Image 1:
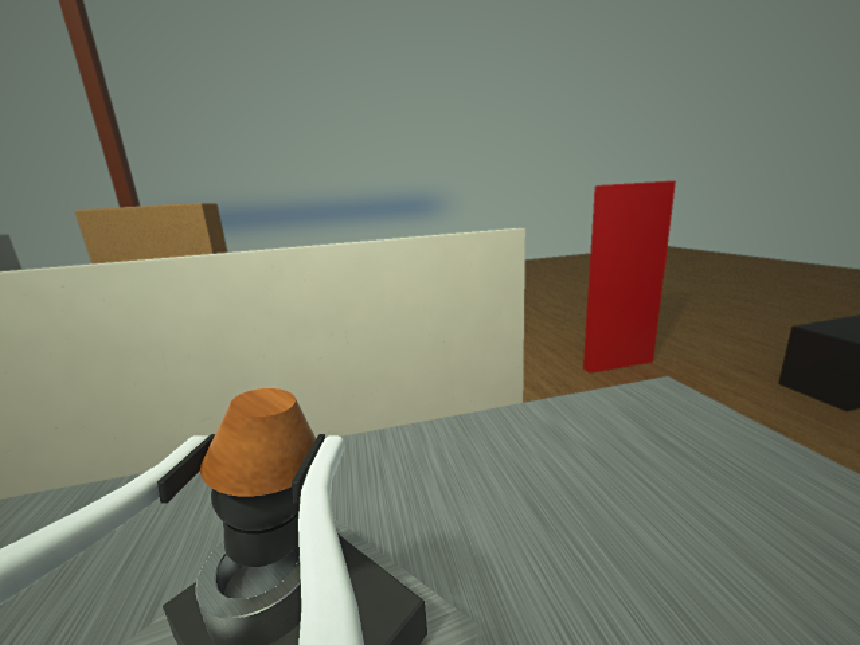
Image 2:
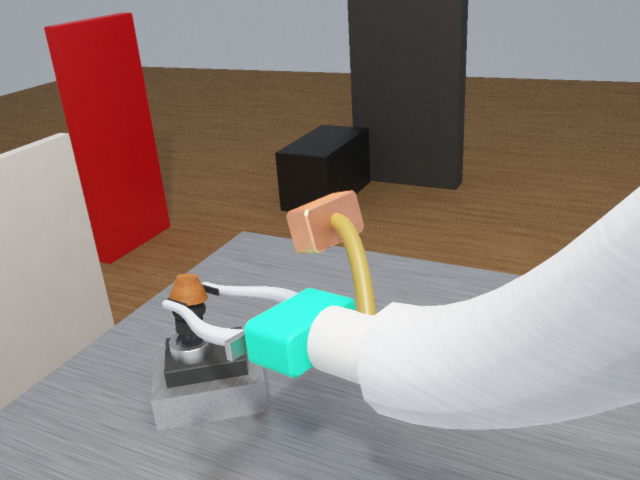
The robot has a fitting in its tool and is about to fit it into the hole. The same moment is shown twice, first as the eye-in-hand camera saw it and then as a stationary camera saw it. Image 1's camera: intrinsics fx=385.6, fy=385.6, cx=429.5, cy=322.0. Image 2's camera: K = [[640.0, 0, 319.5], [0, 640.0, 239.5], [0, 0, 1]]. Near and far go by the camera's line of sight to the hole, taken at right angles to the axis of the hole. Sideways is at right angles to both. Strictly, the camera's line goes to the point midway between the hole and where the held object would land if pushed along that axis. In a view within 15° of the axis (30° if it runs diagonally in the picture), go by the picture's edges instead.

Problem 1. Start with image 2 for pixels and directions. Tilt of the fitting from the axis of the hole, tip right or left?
Left

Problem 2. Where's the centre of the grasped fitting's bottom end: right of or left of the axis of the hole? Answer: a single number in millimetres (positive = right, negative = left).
+0.4

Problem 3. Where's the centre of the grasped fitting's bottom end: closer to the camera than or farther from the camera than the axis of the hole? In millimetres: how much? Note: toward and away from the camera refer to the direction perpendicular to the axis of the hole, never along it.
3.5 mm farther

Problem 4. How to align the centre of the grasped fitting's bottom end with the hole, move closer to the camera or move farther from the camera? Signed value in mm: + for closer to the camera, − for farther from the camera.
+3.5

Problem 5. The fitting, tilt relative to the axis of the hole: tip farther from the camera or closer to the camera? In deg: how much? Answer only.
7° closer

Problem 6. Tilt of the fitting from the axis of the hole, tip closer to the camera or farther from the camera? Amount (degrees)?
7° closer

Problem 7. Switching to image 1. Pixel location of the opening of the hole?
(259,559)

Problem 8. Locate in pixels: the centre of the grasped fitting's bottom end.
(265,537)

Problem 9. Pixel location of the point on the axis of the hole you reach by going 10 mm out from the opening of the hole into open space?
(253,537)

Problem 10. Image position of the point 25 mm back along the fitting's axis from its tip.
(264,476)

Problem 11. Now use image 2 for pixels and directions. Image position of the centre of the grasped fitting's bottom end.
(189,330)

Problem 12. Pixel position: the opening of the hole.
(190,338)

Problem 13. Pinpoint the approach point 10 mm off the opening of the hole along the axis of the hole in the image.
(189,329)

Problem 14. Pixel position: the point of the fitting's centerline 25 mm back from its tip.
(188,305)

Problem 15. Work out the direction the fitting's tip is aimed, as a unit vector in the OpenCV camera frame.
[-0.01, 0.96, 0.29]

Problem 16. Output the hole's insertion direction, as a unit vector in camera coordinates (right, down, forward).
[0.06, 0.90, 0.43]

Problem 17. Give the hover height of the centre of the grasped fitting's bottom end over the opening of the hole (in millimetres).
7.1

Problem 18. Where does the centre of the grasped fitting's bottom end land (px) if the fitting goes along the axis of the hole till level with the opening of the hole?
(190,336)

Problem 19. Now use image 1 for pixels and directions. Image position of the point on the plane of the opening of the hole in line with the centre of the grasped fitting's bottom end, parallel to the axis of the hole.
(269,552)

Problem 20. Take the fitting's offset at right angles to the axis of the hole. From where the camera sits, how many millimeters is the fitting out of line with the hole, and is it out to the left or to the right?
3.3 mm, to the right

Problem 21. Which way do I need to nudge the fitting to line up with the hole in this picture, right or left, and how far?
Left, 3.3 mm

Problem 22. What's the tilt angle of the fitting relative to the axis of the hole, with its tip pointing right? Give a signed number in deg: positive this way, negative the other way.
-9
